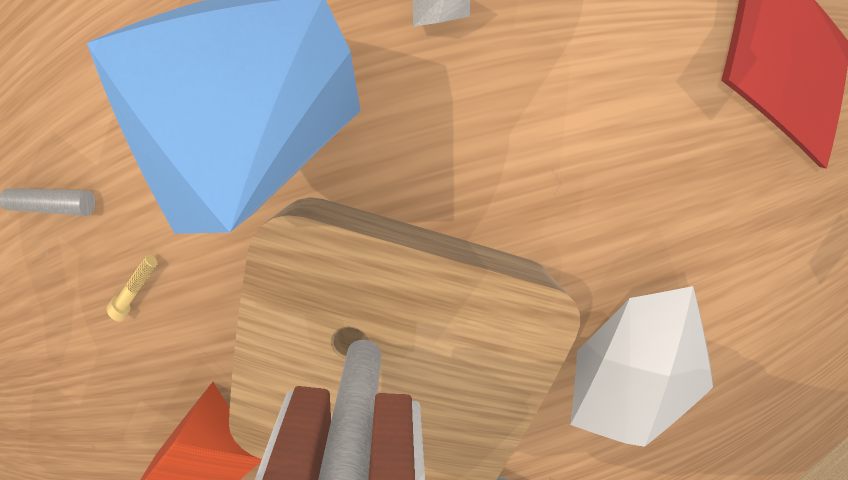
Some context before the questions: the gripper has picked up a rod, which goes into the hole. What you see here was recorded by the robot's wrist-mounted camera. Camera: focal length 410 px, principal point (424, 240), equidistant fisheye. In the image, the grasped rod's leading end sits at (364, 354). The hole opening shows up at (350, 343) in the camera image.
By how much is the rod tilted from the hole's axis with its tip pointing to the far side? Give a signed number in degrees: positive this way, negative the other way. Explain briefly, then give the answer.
If it were straight, the rod would be seen about 33° from end-on
It's seen about 33° from end-on
Its back end leans 33 - 33 = 0°
So: 0
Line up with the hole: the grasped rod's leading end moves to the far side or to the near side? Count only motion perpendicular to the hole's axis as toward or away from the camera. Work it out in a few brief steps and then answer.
Tip at (364, 354), hole at (350, 343)
Gap along the axis ≈ 2.3 mm
Pushed straight in, it lands at (365, 349)
Its miss has a component of 2.3 px to the far side
Scale that way ≈ 3.41 px/mm
Offset = 2.3 / 3.41 = 0.7 mm
So: near side
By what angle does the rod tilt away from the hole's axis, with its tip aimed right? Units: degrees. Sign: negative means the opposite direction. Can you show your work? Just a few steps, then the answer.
Tip at (364, 354)
30 mm back along its center line: (350, 440)
If it were straight, that would be at (351, 440)
The difference has a component of 1.0 px left
At about 5.56 px/mm, that's 1.0 / 5.56 = 0.2 mm
Its back end leans asin(0.2 / 30) = 0° that way
So: 0
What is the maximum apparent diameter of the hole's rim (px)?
35
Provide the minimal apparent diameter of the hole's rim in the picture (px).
29
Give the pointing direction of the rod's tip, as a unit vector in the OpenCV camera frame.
[-0.04, -0.28, 0.96]
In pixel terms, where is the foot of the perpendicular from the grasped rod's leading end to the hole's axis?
(349, 348)
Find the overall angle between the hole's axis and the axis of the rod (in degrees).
0
